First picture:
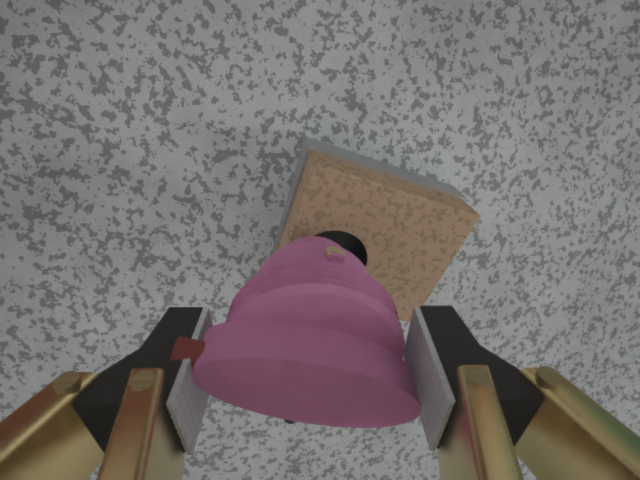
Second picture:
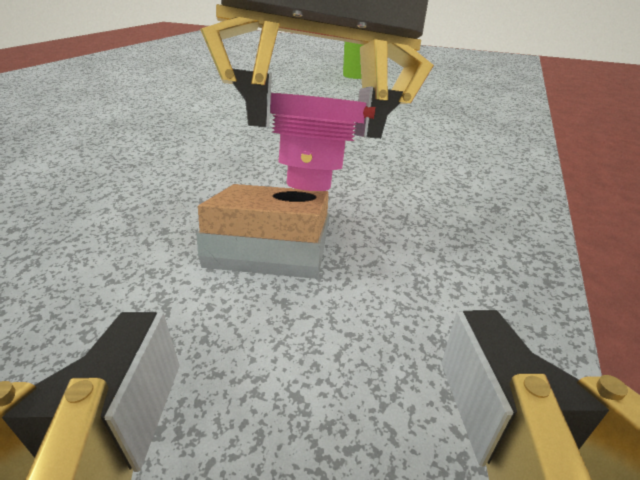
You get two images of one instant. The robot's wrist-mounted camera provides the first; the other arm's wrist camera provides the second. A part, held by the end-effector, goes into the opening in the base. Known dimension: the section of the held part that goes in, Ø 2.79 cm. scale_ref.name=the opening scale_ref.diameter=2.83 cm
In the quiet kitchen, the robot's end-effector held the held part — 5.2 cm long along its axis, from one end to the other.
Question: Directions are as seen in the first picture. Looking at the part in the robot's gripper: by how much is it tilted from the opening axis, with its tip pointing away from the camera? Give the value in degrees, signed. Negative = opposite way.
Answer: -1.5
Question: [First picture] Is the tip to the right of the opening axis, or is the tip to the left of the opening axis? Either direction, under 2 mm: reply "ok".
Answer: left
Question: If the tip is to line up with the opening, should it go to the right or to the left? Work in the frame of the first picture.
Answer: right
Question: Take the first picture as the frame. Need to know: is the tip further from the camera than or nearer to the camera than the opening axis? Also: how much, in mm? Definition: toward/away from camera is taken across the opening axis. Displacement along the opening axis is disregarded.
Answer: 4.1 mm nearer
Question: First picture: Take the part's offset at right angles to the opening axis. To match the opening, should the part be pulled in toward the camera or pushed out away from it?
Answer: Pushed out
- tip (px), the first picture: (312, 266)
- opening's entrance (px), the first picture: (332, 261)
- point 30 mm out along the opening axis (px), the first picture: (342, 314)
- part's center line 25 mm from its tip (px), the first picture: (312, 314)
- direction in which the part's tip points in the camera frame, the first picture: [-0.02, -0.54, 0.84]
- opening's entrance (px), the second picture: (294, 196)
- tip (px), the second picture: (308, 186)
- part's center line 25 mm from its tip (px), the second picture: (312, 145)
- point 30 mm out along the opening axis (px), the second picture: (295, 147)
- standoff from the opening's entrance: 6.8 mm
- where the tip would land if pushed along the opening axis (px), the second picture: (308, 197)
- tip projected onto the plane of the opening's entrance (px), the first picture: (311, 256)
